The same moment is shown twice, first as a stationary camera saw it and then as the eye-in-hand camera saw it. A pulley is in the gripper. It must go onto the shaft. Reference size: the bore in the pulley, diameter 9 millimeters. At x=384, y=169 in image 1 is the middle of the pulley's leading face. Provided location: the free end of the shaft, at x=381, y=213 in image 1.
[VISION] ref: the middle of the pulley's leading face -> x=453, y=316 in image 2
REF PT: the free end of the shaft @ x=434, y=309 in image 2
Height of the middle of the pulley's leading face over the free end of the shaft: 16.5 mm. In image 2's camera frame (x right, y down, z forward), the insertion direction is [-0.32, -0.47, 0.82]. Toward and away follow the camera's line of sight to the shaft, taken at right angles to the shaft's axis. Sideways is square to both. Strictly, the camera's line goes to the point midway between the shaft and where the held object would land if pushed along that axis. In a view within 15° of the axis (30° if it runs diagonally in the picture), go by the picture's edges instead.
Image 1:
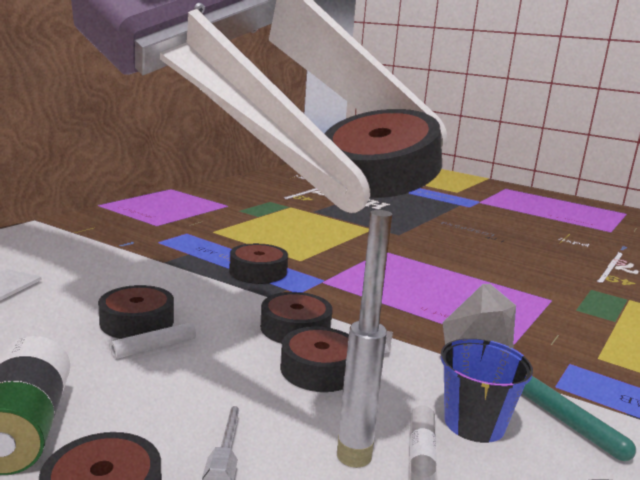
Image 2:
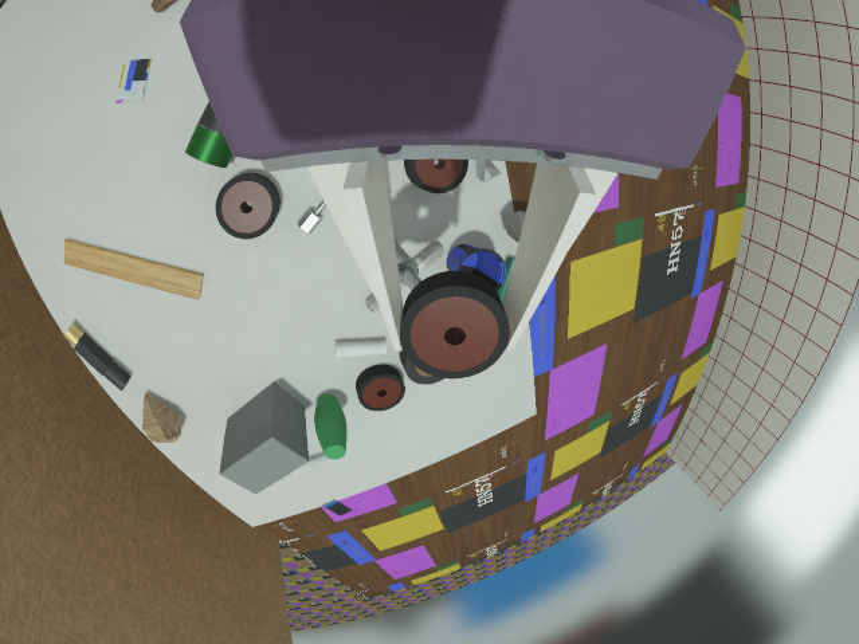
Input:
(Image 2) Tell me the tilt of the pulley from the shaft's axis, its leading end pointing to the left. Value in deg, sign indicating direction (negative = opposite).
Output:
-16

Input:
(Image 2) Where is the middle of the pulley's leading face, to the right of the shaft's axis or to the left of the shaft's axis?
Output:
right

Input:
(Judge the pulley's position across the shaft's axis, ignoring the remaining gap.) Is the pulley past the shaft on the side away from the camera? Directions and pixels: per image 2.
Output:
No

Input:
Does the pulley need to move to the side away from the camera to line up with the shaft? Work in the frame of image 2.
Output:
Yes
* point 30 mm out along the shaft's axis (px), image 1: x=389, y=138
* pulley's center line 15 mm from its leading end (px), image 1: x=380, y=135
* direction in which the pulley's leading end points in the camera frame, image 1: [0.16, 0.83, 0.54]
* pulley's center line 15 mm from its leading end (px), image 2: x=454, y=334
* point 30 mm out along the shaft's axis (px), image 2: x=457, y=340
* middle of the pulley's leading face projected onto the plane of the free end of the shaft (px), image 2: x=440, y=301
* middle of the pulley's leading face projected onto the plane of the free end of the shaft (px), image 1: x=379, y=209
